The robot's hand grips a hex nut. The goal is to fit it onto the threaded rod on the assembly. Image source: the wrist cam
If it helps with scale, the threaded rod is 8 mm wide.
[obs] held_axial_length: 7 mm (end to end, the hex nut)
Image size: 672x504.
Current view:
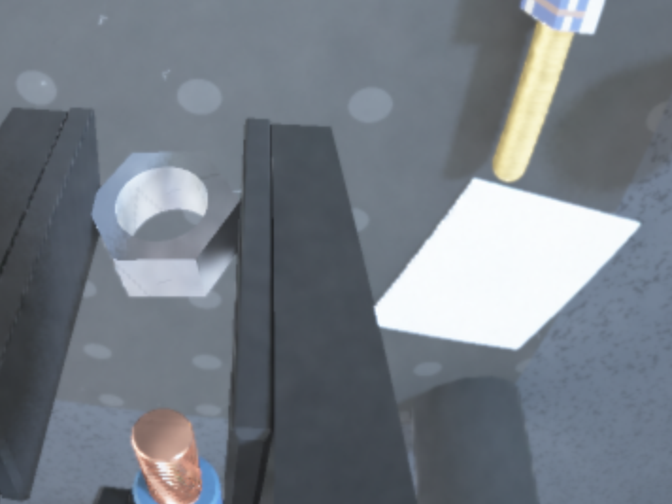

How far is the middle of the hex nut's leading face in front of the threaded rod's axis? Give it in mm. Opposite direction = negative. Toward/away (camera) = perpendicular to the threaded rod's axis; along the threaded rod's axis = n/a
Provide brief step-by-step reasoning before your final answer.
Leading end at (173, 243), threaded rod at (162, 434)
Gap along the axis ≈ 27.2 mm
Pushed straight on, it lands at (191, 376)
Its miss has a component of 52.5 px away from the viewer
Scale that way ≈ 6.73 px/mm
Offset = 52.5 / 6.73 = 7.8 mm
Answer: -7.8
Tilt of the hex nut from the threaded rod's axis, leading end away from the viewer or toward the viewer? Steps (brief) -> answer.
Leading end at (173, 243)
10 mm back along its center line: (154, 181)
If it were straight, that would be at (164, 171)
The difference has a component of 7.0 px toward the viewer
At about 7.52 px/mm, that's 7.0 / 7.52 = 0.9 mm
Its tail end leans asin(0.9 / 10) = 5° that way, so its leading end points away from the viewer
Answer: Away
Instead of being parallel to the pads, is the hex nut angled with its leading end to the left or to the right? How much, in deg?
8° right
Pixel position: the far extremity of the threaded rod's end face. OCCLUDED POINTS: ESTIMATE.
(157, 408)
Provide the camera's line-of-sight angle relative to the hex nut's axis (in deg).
36
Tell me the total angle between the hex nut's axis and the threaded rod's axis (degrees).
8
